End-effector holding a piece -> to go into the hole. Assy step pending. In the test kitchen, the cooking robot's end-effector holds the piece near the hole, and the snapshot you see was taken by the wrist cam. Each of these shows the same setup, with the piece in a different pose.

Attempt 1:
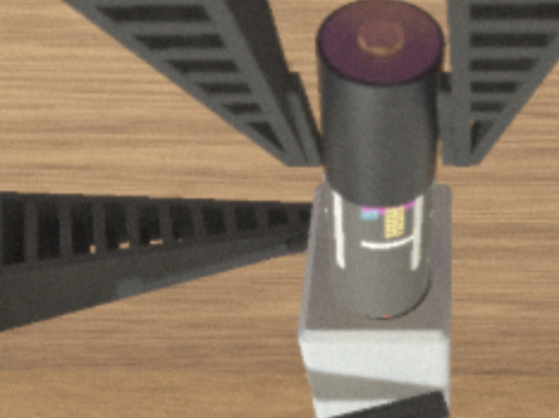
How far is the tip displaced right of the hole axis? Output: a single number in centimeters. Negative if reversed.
-0.10
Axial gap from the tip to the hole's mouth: 0.77 cm

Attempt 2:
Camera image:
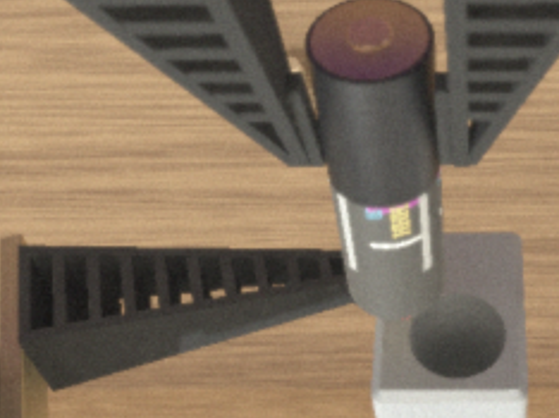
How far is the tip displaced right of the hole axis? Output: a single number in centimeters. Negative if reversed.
-1.21
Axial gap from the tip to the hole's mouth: 1.03 cm

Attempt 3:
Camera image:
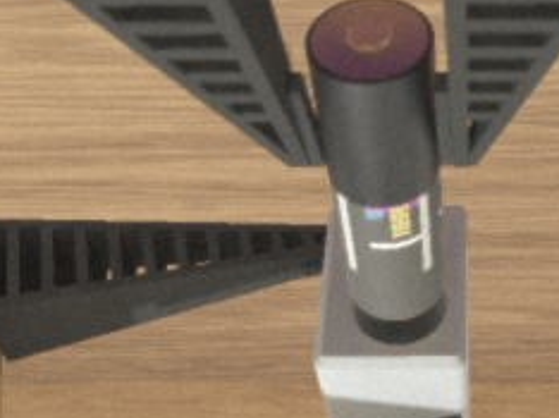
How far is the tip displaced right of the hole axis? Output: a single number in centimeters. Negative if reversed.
0.00
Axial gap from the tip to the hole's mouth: 0.97 cm

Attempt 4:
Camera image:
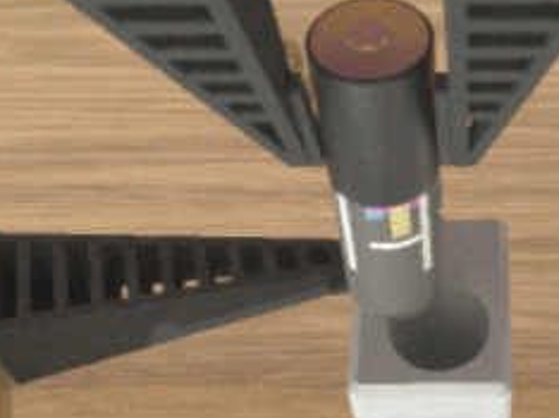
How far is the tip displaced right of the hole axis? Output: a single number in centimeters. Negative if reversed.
-0.80
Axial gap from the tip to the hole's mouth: 0.02 cm

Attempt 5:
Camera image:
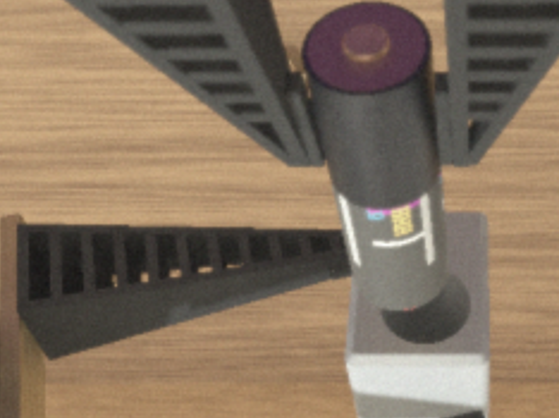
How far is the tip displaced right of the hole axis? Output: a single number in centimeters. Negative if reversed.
-0.48
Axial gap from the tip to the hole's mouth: 2.08 cm
